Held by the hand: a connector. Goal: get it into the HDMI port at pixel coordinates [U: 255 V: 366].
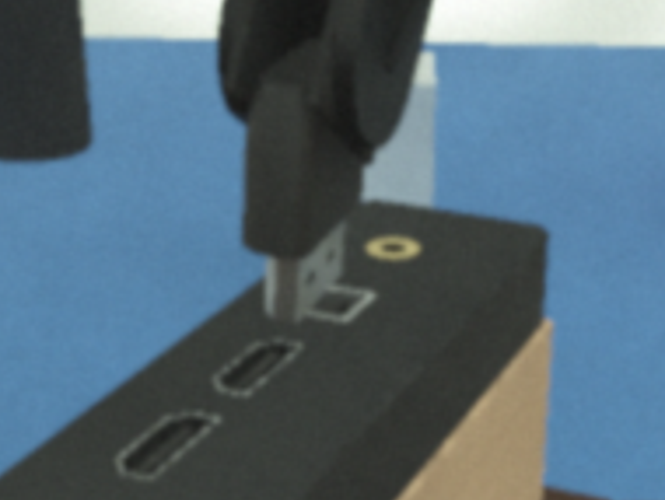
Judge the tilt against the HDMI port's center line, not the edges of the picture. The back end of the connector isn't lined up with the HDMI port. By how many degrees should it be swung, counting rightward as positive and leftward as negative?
-4°
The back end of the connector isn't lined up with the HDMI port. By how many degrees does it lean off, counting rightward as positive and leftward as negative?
+4°
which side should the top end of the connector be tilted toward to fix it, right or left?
left
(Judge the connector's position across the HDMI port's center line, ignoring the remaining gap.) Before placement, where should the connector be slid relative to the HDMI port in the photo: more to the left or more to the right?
It should be slid more to the left.
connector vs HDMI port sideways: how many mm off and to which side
5.6 mm, right
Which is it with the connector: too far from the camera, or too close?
Too close to the camera, 7.7 mm.
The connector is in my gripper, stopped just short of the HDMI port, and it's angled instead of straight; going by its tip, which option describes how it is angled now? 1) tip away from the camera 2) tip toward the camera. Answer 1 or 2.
1
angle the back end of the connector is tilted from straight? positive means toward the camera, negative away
+4°
